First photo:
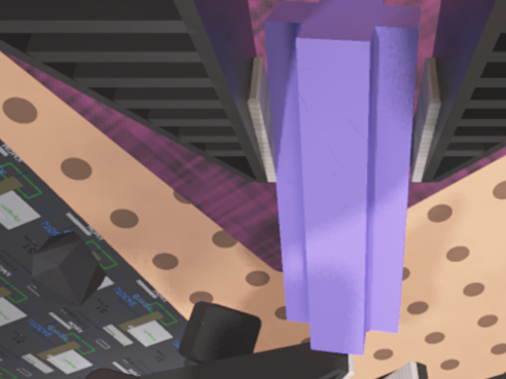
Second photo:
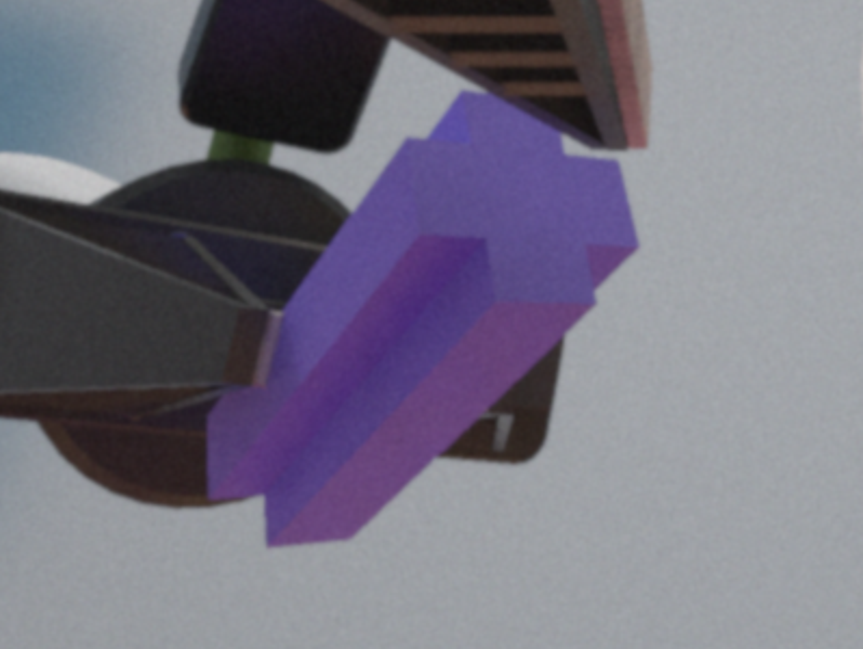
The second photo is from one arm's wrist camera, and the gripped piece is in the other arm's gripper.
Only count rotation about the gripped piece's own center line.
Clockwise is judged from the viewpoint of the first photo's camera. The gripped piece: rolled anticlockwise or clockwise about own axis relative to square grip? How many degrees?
clockwise, 8.5 degrees
